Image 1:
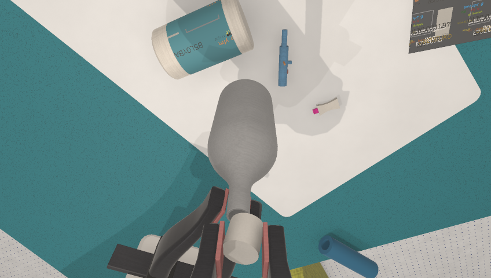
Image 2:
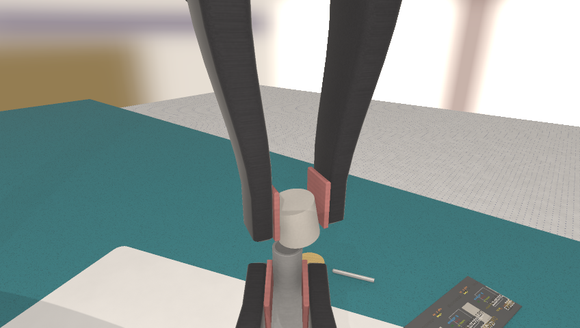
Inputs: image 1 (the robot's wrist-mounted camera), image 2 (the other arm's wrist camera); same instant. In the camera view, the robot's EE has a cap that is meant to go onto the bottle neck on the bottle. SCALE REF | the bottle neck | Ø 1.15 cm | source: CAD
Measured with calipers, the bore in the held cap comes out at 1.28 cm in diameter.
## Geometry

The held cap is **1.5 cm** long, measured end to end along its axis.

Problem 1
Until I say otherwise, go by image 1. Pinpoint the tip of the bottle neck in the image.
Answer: [238, 216]

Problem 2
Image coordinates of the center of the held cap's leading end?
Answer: [247, 224]

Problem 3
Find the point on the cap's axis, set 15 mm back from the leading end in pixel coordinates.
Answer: [239, 252]

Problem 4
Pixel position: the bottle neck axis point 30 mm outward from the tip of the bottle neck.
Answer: [234, 276]

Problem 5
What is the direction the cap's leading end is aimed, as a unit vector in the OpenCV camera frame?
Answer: [0.22, -0.54, 0.81]

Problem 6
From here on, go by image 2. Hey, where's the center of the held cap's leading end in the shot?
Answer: [298, 233]

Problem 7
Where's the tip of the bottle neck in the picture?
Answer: [287, 246]

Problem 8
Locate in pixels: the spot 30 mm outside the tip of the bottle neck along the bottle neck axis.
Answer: [287, 174]

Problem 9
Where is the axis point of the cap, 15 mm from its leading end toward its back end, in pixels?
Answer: [292, 201]

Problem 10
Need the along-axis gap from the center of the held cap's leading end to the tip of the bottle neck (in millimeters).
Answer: 4 mm

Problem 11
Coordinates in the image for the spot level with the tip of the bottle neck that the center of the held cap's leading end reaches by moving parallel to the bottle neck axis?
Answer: [298, 243]

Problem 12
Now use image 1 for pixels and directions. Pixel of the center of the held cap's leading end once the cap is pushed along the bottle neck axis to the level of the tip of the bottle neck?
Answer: [247, 217]

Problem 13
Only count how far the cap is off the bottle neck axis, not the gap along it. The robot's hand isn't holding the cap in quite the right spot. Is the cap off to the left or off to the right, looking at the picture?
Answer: It's off to the right.

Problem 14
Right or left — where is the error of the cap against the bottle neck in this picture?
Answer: Right

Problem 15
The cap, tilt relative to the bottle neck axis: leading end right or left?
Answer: Right

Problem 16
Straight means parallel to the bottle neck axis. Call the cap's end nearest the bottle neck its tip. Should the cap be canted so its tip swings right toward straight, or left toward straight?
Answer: Left

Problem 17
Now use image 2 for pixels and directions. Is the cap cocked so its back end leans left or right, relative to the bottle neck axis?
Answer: Left

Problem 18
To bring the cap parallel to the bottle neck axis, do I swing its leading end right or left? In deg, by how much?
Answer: Left, 9.7 deg
